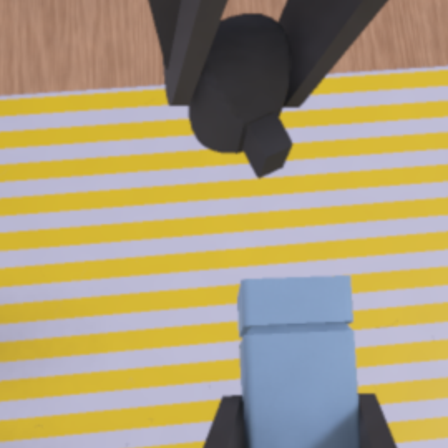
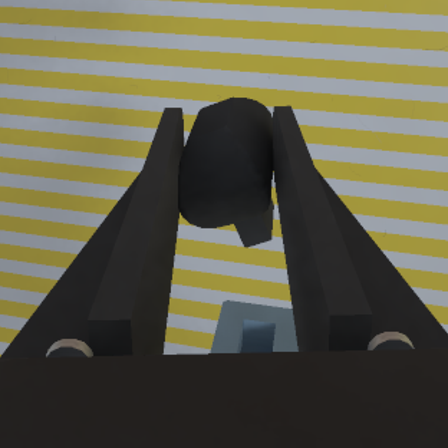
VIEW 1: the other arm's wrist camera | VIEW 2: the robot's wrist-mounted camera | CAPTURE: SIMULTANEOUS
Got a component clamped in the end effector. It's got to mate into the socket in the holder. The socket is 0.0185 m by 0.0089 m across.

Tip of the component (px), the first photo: [275, 162]
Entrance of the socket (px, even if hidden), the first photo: [289, 288]
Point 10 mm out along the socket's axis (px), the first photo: [287, 244]
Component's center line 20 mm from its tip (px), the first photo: [235, 88]
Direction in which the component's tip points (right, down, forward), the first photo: [0.47, 0.88, -0.03]
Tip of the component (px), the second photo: [260, 226]
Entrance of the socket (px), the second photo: [255, 346]
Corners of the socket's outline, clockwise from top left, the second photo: [243, 319], [275, 323], [269, 376], [233, 371]
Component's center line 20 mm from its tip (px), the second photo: [230, 158]
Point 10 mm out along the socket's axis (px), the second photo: [257, 313]
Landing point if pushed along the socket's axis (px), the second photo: [254, 326]
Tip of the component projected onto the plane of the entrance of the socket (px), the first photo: [281, 293]
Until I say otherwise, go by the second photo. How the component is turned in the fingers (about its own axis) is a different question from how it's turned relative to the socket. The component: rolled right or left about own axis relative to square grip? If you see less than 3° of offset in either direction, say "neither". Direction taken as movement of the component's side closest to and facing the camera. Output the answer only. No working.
Left
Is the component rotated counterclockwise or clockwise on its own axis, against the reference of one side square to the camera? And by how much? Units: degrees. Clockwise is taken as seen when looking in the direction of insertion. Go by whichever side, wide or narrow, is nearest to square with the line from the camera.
16° clockwise
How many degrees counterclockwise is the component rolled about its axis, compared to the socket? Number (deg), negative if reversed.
3
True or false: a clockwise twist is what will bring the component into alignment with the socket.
True
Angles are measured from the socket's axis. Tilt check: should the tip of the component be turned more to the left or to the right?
left
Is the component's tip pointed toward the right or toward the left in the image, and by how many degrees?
Toward the right, 25°
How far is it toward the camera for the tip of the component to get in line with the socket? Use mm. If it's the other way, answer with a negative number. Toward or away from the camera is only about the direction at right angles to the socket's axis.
6.9
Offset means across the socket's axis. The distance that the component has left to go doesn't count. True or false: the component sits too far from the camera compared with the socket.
True
